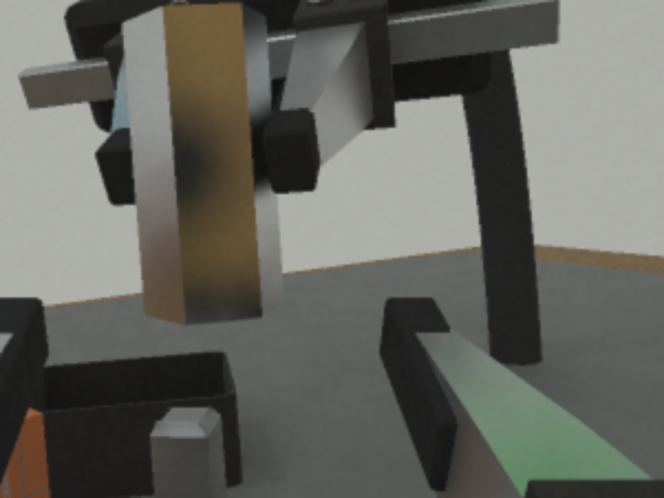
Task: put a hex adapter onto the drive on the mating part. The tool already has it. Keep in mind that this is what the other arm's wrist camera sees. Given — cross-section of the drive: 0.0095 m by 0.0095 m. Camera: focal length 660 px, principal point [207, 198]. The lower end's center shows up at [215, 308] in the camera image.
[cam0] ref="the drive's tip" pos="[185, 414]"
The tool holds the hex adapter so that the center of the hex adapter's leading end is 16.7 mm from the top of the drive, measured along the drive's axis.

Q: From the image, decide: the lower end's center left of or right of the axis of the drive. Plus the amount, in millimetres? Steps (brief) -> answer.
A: Lower end at [215, 308], drive at [185, 414]
Gap along the axis ≈ 16.7 mm
Pushed straight on, it lands at [223, 412]
Its miss has a component of 37.7 px right
Scale that way ≈ 6.28 px/mm
Offset = 37.7 / 6.28 = 6.0 mm
Final answer: 6.0 mm right
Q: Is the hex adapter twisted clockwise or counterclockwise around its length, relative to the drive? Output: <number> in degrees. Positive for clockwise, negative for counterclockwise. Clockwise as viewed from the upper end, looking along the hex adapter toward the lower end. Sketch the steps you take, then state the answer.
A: Across its lower end, its midline runs from [148, 315] to [280, 302]
Matched to the drive, that would run from [152, 309] to [281, 307]
So it's rolled about 21° counterclockwise
Final answer: -21
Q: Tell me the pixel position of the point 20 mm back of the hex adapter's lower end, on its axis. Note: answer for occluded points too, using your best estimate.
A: [206, 182]
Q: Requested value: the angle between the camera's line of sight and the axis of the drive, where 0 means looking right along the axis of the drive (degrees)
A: 70
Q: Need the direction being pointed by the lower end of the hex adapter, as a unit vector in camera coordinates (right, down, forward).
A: [0.07, 1.00, 0.06]
